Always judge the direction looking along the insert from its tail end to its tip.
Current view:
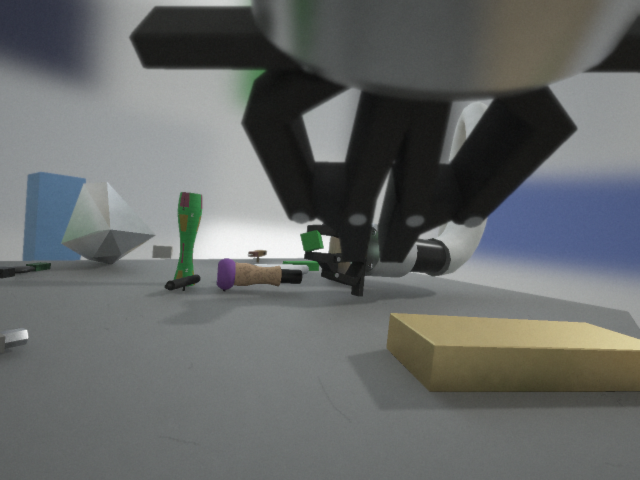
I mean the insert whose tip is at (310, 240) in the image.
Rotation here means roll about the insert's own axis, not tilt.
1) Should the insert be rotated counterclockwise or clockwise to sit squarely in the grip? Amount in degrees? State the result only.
Counterclockwise, 18°
